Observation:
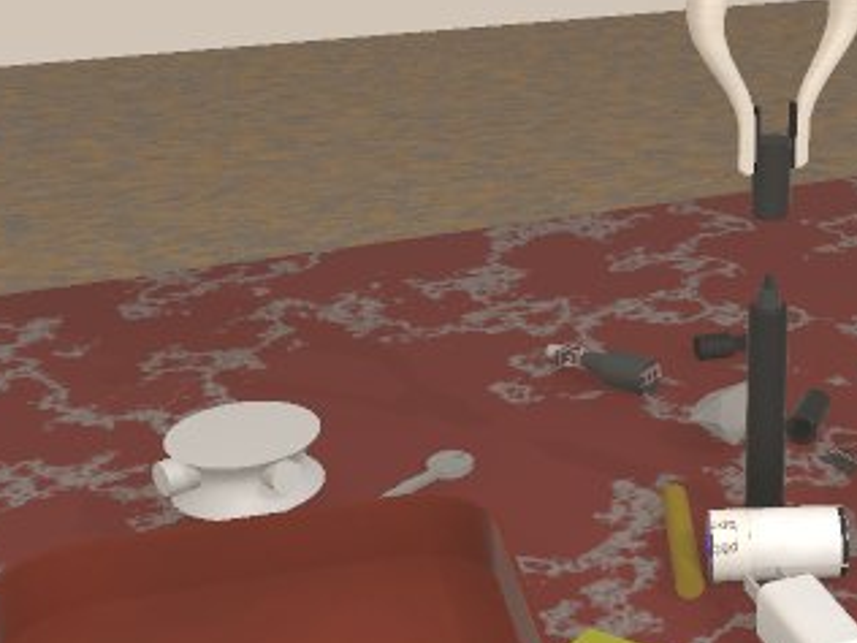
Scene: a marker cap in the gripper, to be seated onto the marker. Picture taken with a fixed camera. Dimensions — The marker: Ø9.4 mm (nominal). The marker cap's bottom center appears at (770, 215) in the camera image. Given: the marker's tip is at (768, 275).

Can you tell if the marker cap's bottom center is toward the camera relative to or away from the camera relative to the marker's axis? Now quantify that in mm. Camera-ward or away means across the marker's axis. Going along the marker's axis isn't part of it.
Can't tell exactly from this view: probably between 6.0 mm toward and 7.0 mm away. A closer look or another angle would help.
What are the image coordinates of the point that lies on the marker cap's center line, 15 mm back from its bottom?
(771, 176)
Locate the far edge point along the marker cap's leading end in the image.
(770, 209)
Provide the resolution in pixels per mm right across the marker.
2.6
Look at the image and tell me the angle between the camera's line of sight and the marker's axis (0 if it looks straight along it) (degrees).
70
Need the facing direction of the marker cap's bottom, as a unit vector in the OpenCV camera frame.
[0.00, 0.94, 0.33]
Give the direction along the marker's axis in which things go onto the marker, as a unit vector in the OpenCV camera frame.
[0.00, 0.94, 0.33]
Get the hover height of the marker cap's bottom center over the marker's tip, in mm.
23.9
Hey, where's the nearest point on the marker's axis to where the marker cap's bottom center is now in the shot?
(770, 215)
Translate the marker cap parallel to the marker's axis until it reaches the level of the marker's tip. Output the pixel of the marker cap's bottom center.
(769, 275)
